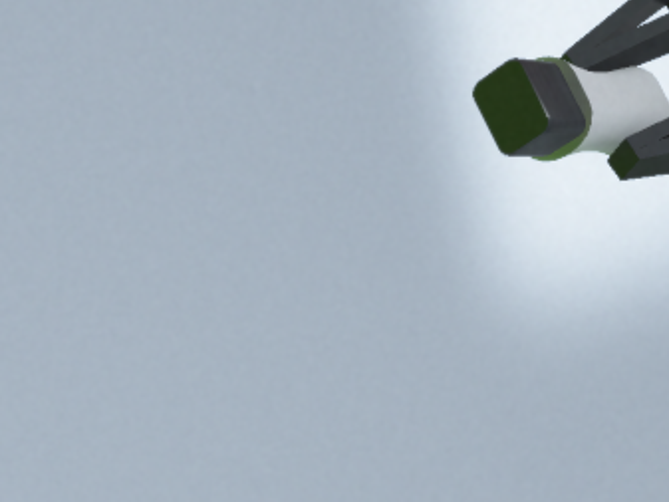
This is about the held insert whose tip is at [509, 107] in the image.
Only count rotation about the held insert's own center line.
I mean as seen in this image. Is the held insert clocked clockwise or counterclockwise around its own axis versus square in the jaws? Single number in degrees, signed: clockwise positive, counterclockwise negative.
7.1
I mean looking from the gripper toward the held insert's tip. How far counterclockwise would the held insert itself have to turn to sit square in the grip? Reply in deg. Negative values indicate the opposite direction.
-7.1
